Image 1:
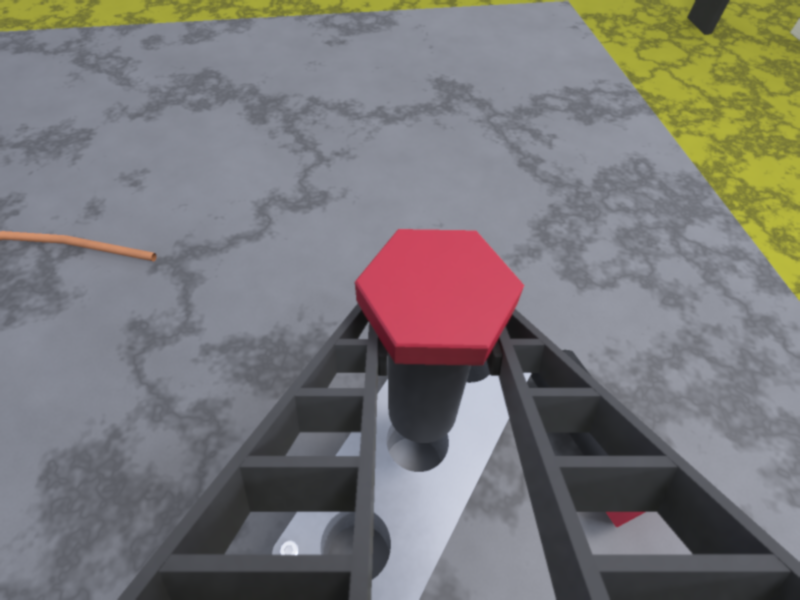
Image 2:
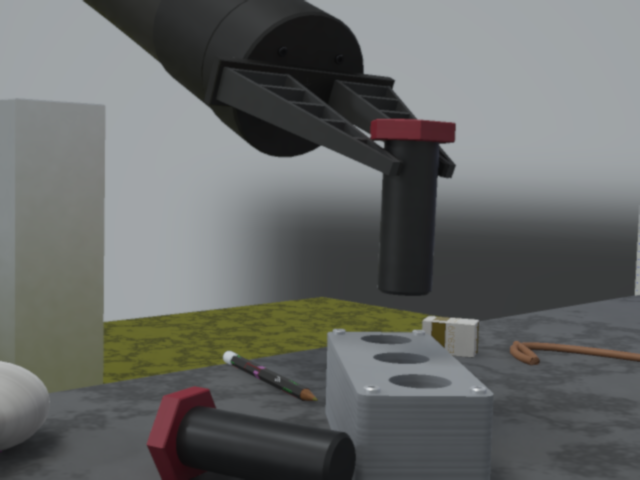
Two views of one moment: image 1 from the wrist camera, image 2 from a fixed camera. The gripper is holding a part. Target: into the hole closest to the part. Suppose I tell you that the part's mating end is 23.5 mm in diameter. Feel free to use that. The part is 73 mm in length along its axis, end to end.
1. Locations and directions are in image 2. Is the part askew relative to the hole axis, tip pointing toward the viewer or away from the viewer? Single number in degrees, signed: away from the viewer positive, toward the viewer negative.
-1
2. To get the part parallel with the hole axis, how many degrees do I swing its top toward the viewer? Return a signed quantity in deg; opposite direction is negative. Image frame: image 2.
+1
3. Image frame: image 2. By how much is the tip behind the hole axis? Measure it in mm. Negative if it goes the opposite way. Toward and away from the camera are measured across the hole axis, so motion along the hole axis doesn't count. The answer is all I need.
0
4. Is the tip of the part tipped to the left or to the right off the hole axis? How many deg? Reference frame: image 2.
Left, 1 deg
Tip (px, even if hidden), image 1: (422, 411)
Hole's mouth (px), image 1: (417, 440)
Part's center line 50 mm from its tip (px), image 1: (432, 335)
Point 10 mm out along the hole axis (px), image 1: (419, 431)
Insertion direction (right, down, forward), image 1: [-0.02, 0.58, 0.81]
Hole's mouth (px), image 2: (401, 358)
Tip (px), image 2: (404, 292)
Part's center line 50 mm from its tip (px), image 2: (410, 176)
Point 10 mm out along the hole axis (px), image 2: (402, 335)
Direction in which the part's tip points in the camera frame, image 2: [-0.04, 1.00, 0.07]
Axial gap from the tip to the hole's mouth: 29 mm
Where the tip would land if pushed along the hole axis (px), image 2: (402, 358)
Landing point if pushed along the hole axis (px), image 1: (417, 439)
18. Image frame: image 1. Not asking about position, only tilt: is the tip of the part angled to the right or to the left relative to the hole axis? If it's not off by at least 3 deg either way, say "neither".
neither
